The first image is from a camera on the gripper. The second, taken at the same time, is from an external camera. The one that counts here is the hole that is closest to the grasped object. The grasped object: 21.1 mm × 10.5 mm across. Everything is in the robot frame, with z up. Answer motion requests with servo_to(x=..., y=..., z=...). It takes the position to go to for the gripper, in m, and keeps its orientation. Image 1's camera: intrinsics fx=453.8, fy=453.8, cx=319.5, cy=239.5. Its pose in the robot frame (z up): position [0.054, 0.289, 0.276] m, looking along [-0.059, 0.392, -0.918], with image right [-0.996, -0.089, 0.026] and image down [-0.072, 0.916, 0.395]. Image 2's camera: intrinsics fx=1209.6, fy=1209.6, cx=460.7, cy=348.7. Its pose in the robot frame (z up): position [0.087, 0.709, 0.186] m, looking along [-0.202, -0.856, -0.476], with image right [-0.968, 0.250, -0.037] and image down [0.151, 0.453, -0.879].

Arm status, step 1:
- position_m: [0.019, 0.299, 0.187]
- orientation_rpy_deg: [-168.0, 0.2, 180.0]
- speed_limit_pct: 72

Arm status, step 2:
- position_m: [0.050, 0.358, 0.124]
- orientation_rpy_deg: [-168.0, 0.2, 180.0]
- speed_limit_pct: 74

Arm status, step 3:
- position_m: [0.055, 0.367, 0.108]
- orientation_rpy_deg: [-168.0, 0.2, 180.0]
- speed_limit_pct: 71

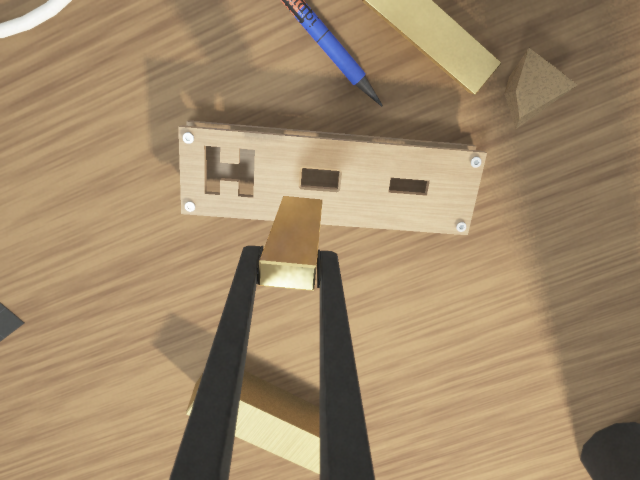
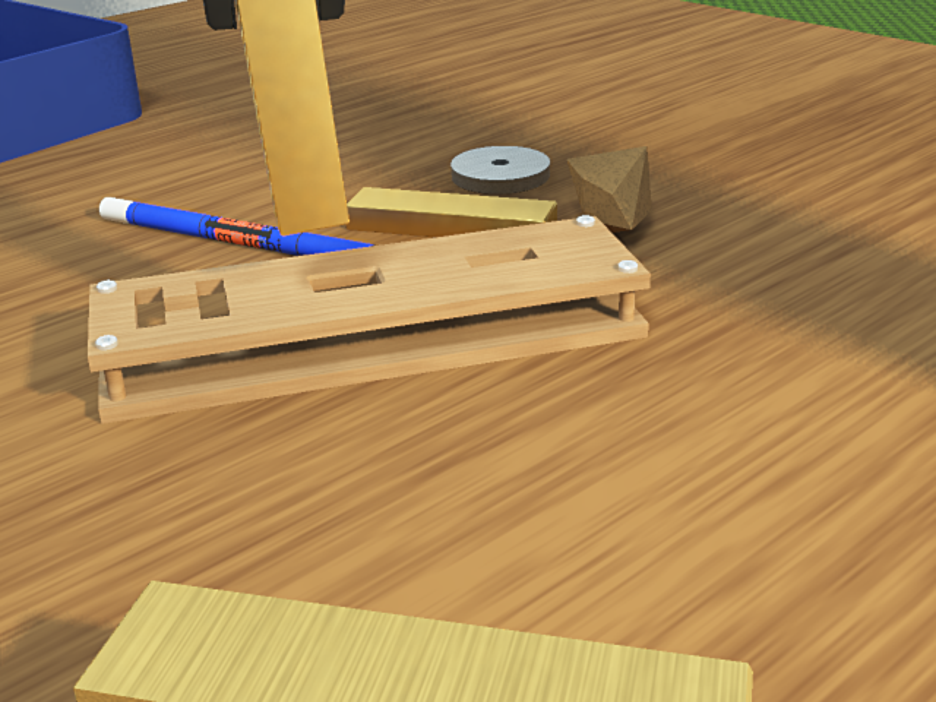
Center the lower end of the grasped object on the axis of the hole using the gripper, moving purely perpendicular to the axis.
servo_to(x=0.046, y=0.358, z=0.108)
